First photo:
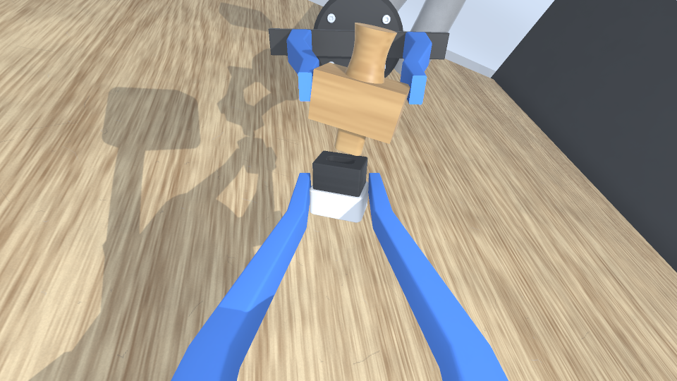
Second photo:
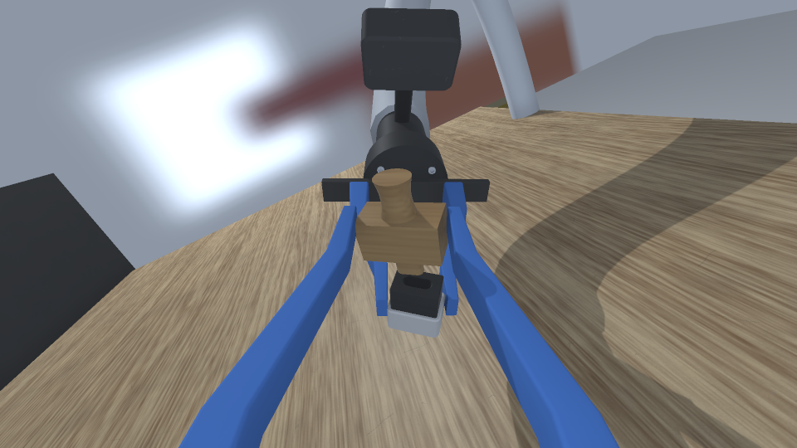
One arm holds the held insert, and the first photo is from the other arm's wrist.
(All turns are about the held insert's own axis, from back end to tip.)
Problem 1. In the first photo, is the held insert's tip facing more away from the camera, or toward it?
Away
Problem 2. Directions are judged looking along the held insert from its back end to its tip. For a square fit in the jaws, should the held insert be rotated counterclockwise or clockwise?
Counterclockwise
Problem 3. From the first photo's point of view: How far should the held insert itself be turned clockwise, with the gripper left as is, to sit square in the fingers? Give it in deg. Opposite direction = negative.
-16.1
